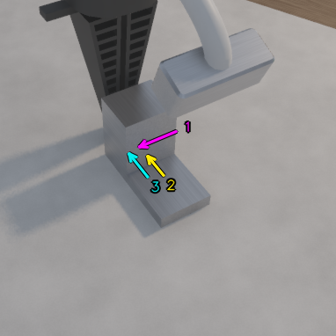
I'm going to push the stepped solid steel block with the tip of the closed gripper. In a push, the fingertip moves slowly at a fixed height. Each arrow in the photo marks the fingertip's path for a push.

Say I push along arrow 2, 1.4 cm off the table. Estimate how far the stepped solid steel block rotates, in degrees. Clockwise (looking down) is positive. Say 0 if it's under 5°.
0
